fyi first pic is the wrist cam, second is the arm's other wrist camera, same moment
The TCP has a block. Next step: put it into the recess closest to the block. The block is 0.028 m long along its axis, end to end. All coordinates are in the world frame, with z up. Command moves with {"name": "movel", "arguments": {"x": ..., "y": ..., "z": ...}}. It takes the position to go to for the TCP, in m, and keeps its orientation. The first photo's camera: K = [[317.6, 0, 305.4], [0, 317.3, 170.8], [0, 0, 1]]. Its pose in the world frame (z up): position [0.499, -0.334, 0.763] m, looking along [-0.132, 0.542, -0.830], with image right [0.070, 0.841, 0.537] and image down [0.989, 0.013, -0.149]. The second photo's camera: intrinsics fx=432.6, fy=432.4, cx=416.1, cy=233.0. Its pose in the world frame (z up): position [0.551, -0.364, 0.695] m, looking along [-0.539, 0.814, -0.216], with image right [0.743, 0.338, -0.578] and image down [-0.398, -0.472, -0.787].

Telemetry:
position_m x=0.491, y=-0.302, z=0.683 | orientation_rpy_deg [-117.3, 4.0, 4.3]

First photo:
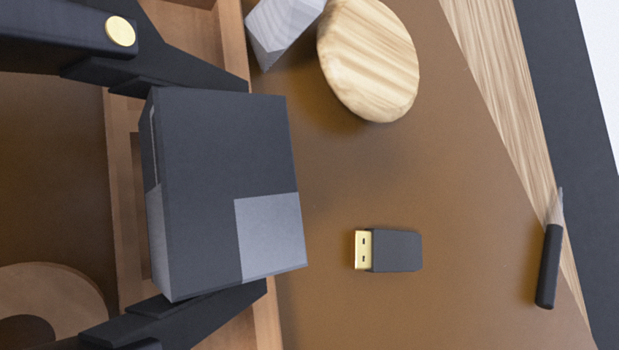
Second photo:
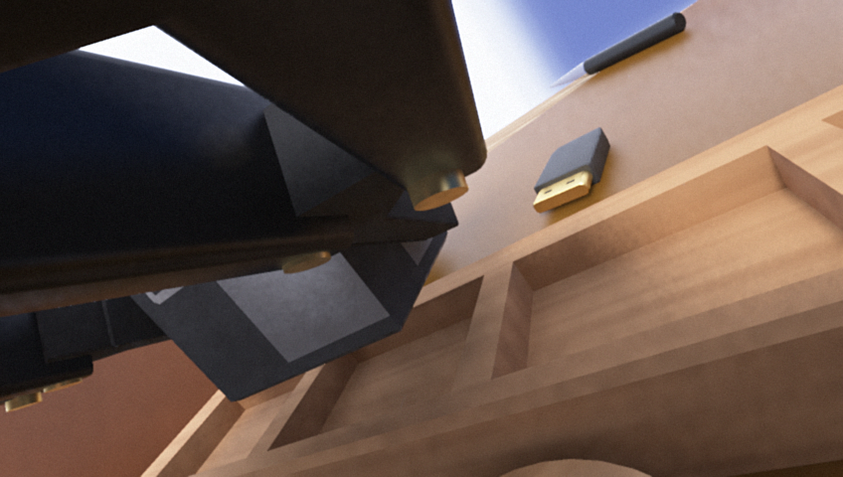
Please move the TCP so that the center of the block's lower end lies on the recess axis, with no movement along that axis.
{"name": "movel", "arguments": {"x": 0.491, "y": -0.302, "z": 0.683}}
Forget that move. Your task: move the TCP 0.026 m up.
{"name": "movel", "arguments": {"x": 0.491, "y": -0.302, "z": 0.709}}
